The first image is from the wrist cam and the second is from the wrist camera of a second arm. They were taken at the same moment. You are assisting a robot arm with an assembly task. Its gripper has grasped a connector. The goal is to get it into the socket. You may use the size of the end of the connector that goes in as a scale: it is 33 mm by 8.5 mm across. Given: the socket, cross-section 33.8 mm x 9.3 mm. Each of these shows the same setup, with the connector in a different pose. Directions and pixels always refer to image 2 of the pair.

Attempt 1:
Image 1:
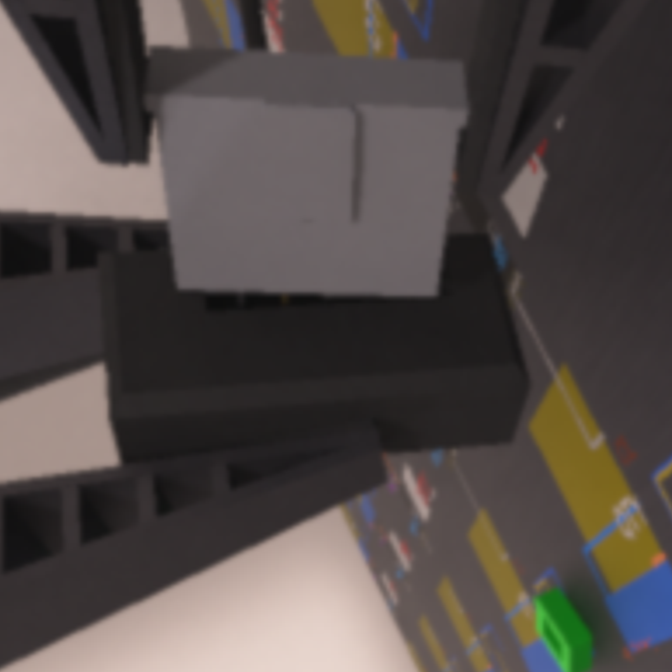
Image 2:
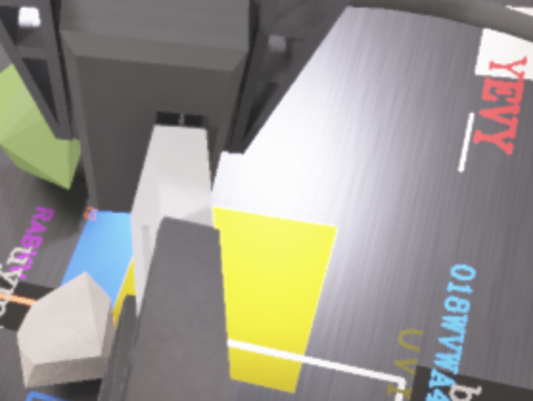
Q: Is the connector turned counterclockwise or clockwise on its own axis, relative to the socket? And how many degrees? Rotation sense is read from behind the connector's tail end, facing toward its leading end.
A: 8° clockwise

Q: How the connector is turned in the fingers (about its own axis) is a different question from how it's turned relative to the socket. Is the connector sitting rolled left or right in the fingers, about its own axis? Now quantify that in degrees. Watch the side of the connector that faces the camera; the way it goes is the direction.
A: 1° left

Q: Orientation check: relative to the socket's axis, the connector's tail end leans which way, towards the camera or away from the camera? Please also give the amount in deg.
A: 0°

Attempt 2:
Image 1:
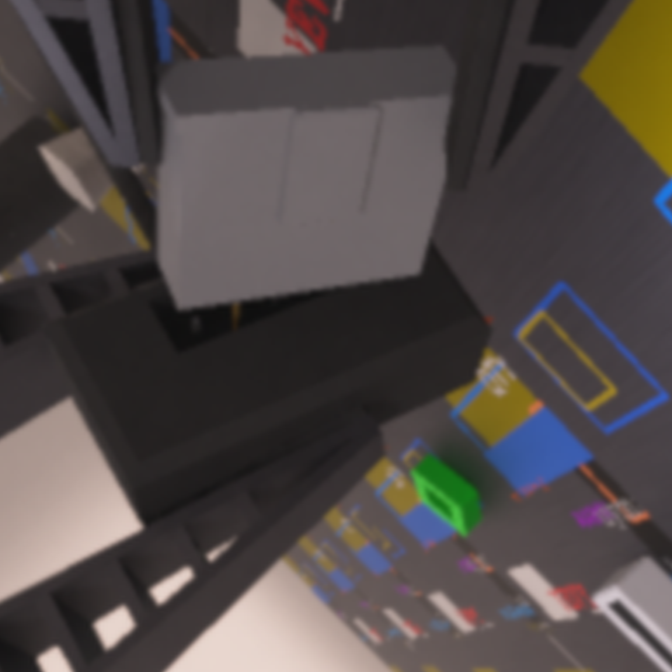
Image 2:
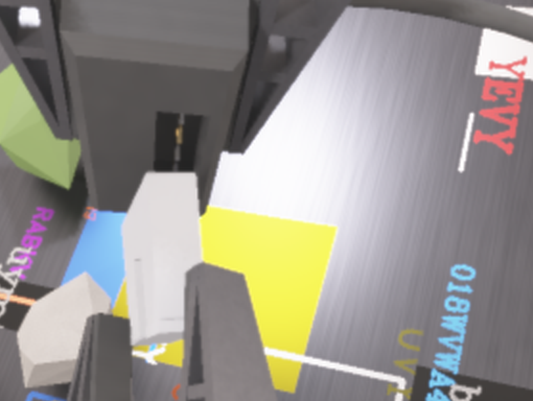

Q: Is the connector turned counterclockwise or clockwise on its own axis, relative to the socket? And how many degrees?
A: 9° clockwise

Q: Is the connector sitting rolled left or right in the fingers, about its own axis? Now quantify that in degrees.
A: 22° left

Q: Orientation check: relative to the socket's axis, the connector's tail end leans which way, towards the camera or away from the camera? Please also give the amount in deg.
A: 10° away
